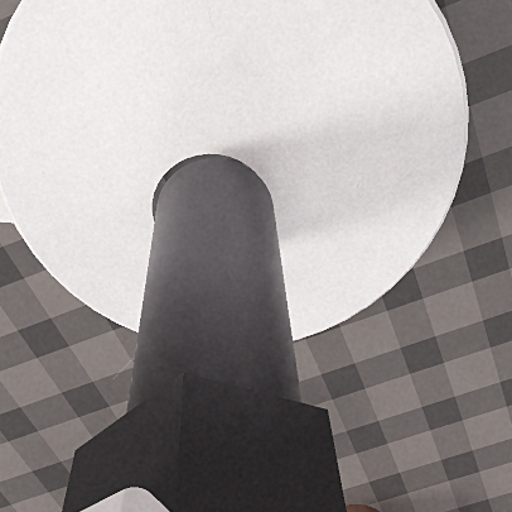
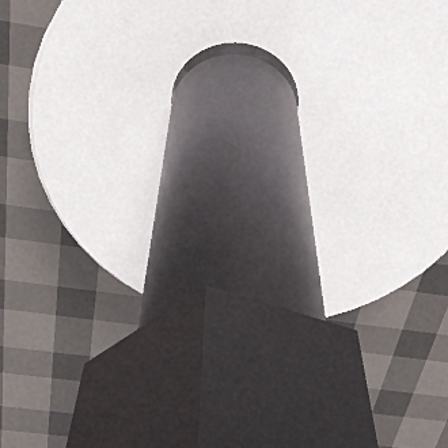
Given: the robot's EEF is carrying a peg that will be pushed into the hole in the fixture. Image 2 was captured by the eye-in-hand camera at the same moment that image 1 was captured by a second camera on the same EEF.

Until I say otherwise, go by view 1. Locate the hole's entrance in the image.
[211, 209]
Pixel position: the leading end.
[215, 210]
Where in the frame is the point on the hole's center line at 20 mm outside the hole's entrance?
[210, 250]
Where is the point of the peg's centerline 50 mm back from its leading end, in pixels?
[215, 331]
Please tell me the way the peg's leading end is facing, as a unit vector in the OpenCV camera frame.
[-0.04, -0.55, 0.83]
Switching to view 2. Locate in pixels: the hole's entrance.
[235, 102]
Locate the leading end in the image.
[234, 109]
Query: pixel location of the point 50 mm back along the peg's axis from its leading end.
[233, 240]
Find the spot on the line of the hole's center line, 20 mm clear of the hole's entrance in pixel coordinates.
[234, 146]
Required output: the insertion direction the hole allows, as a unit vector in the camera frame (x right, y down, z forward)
[-0.04, -0.55, 0.83]
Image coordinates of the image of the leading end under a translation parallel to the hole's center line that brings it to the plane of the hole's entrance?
[234, 107]
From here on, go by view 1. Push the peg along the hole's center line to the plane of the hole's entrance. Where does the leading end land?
[215, 208]
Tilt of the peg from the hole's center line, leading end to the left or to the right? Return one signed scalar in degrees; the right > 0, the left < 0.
0.0
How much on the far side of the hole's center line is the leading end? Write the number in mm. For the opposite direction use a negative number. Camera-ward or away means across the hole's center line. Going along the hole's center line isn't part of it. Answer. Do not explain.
0
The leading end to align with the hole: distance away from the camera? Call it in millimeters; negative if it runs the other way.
0
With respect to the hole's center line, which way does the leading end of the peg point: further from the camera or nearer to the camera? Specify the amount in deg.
0.0°
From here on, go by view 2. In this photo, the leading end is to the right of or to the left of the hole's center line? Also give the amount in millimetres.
0 mm
